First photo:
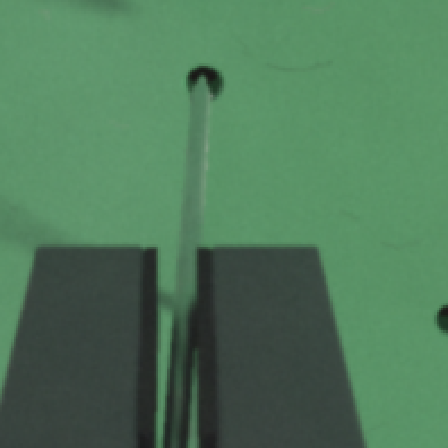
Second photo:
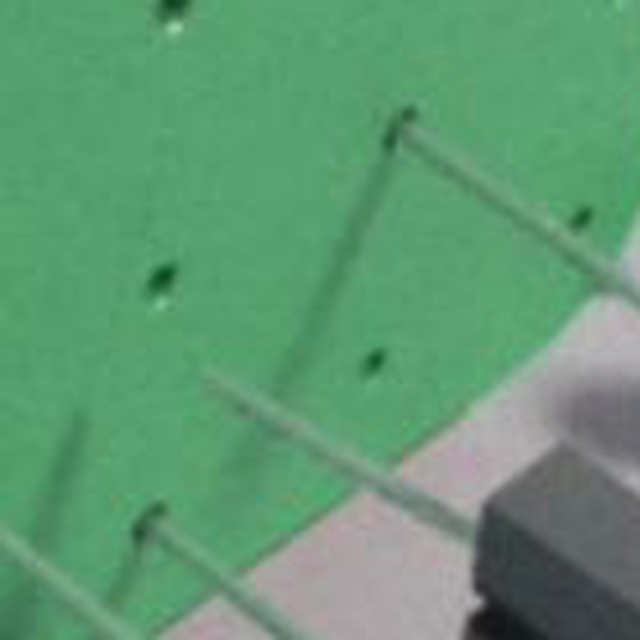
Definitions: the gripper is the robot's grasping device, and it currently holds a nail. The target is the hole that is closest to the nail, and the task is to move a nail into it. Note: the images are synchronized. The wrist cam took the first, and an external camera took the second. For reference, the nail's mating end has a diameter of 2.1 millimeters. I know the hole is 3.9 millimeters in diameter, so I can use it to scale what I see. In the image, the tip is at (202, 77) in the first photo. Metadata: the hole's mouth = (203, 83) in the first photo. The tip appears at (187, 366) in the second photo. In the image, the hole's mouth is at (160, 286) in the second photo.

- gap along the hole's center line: 8 mm
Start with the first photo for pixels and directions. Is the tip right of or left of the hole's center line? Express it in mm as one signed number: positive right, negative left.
0
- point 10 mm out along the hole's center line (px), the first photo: (205, 127)
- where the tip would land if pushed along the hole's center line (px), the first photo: (201, 44)
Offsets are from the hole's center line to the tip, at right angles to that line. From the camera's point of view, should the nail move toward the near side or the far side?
Toward the far side.
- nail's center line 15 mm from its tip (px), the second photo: (339, 457)
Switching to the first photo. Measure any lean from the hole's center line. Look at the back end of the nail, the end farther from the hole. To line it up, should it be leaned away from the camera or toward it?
Toward it
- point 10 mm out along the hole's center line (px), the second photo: (246, 351)
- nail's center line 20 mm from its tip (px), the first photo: (192, 208)
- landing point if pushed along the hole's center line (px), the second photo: (120, 316)
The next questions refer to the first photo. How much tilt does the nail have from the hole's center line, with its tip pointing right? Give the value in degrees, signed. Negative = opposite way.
4
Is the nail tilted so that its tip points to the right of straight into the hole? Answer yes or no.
yes
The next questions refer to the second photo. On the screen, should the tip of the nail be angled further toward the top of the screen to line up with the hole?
Yes
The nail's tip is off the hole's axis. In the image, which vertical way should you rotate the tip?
Up
